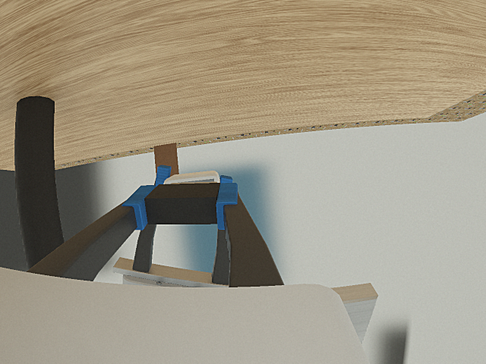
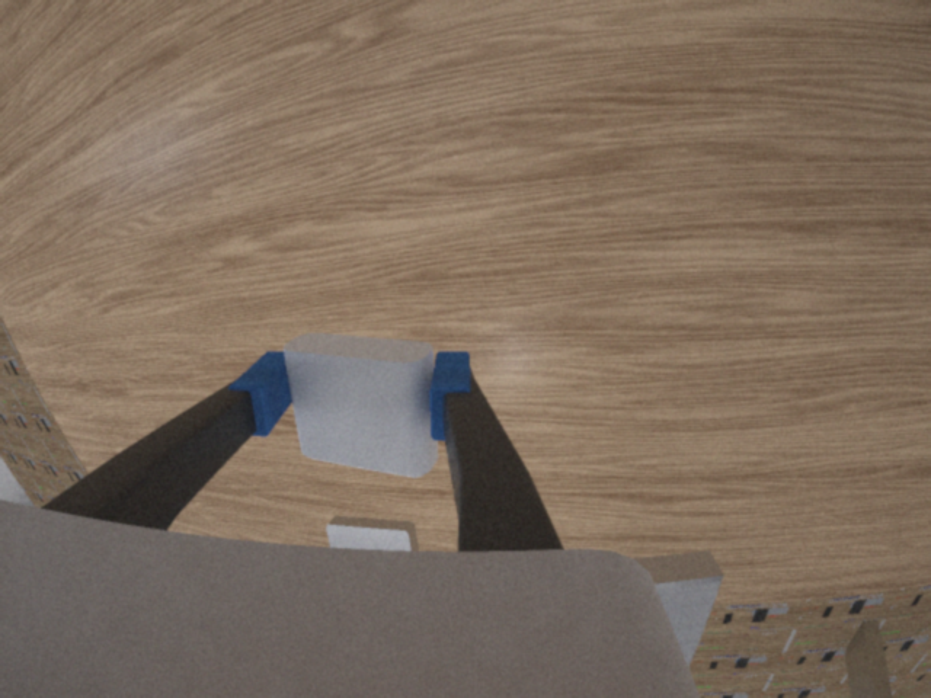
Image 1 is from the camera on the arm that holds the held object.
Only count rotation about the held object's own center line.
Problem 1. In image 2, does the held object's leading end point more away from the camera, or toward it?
toward

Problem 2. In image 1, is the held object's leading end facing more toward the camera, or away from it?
away
